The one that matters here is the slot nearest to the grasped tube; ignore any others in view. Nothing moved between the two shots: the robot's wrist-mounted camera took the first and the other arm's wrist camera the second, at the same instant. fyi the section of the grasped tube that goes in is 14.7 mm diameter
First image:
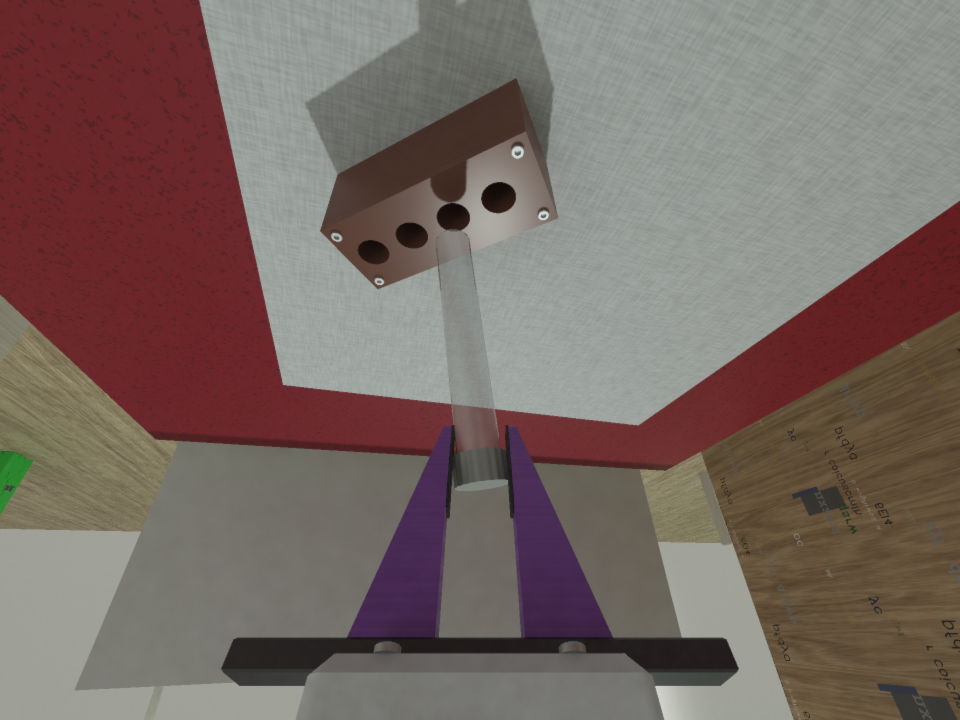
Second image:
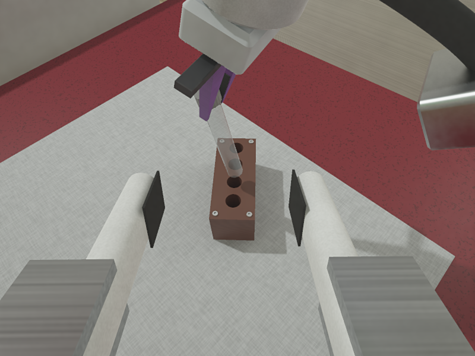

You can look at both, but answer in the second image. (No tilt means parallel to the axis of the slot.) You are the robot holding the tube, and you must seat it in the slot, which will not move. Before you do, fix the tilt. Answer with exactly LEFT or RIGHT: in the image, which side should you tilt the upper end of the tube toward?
RIGHT
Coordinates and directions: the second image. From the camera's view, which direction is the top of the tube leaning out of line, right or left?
Left
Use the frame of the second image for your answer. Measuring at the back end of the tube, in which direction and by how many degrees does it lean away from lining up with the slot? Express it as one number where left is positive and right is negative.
+10°
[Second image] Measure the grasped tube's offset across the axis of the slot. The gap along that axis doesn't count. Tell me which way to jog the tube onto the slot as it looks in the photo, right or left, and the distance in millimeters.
Left, 2 millimeters
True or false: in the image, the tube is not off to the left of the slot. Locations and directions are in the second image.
True
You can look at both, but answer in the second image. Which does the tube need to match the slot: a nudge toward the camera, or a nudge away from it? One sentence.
It needs a nudge away from the camera.
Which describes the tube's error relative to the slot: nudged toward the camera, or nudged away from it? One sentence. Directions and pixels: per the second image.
It's nudged toward the camera.
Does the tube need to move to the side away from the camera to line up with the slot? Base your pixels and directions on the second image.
Yes
